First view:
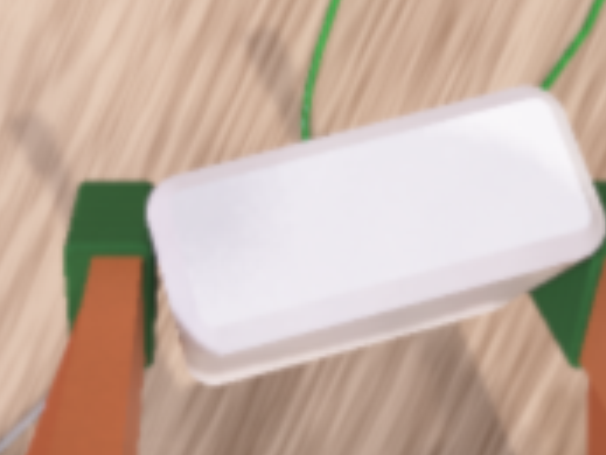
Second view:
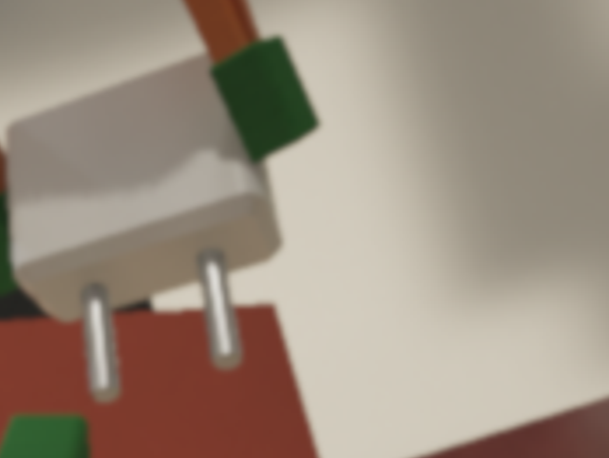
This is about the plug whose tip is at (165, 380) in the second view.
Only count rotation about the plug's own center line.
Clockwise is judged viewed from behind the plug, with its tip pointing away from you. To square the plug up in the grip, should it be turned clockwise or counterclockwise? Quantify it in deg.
15 degrees clockwise
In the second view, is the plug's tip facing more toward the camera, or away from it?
toward
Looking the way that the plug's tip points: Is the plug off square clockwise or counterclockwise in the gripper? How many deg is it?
15 degrees counterclockwise
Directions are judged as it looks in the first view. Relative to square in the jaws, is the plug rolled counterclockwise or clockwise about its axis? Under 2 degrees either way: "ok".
counterclockwise
